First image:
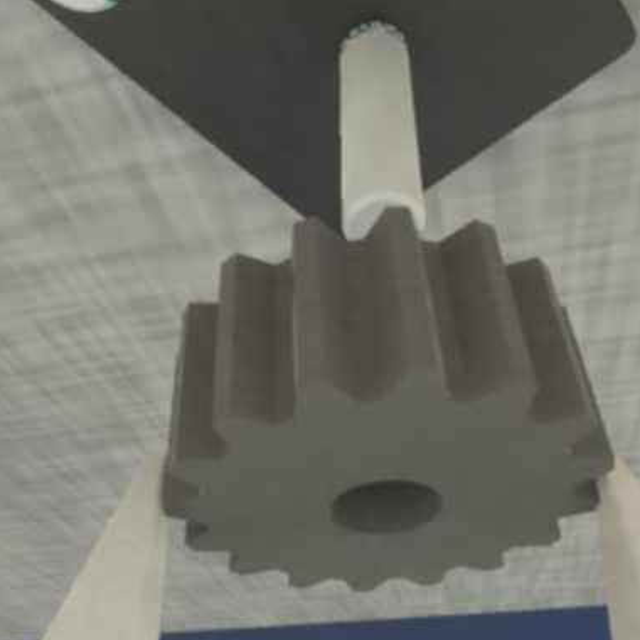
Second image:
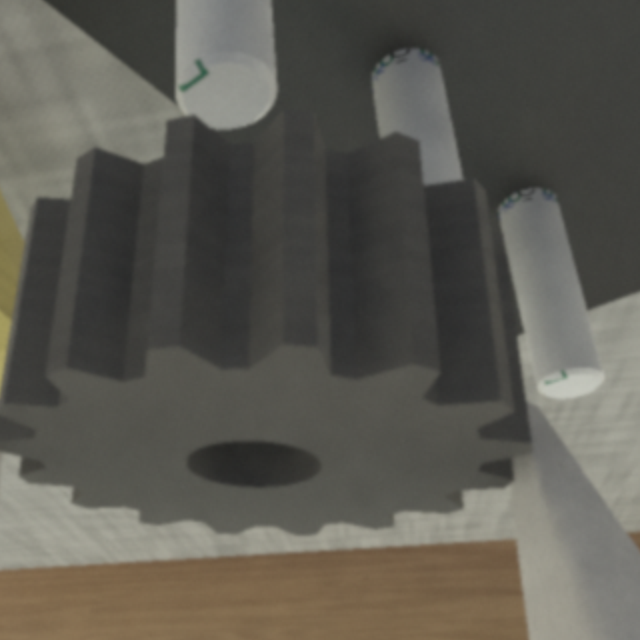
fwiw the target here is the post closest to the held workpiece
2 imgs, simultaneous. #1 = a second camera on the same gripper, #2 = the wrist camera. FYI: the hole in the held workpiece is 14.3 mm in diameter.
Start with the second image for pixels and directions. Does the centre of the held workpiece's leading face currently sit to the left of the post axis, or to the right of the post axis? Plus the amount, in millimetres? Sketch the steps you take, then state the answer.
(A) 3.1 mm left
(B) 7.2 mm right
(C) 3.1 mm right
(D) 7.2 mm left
Leading end at (256, 275), post at (226, 97)
Gap along the axis ≈ 28.1 mm
Pushed straight on, it lands at (249, 101)
Its miss has a component of 23.0 px right
Scale that way ≈ 7.52 px/mm
Offset = 23.0 / 7.52 = 3.1 mm
Final answer: C
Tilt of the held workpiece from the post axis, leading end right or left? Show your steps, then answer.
Leading end at (256, 275)
20 mm back along its center line: (253, 433)
If it were straight, that would be at (263, 430)
The difference has a component of 10.0 px left
At about 9.43 px/mm, that's 10.0 / 9.43 = 1.1 mm
Its rear end leans asin(1.1 / 20) = 3° that way, so its leading end points right
Final answer: Right
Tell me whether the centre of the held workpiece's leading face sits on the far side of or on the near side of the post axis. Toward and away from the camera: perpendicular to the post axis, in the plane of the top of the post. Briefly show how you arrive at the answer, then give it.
The second image: leading end at (256, 275), post at (226, 97)
The first image: leading end at (370, 361), post at (383, 228)
Let g be the gap along the axis, d the offset away from the second image's camera, and s the offset to the right in the second image
s ≈ 3.1 mm
In the second image it looks 20.1 mm out along the axis: 0.69 g + 0.72 d - 0.01 s = 20.1
In the first image it looks 18.3 mm out along the axis: 0.68 g - 0.73 d - 0.02 s = 18.3
Solving: g = 28.1 mm, d = 1.0 mm
Final answer: Far side
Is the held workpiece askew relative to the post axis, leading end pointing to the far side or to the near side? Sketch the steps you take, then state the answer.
If it were straight, the held workpiece would be seen about 55° from end-on
It's seen about 57° from end-on
Its rear end leans 57 - 55 = 2° to the far side, so its leading end points to the near side
Final answer: Near side
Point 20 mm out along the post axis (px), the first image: (389, 321)
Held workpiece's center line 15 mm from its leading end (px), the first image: (379, 450)
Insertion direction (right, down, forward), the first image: [0.01, -0.84, 0.54]
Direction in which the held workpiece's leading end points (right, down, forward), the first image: [-0.04, -0.82, 0.57]
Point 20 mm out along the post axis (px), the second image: (229, 216)
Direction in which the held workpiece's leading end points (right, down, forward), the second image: [0.06, -0.89, 0.45]
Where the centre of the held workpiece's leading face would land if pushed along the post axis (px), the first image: (365, 224)
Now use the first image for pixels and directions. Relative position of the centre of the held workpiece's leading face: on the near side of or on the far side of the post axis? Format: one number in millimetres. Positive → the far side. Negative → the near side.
-1.0
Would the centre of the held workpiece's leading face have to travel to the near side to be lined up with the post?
No
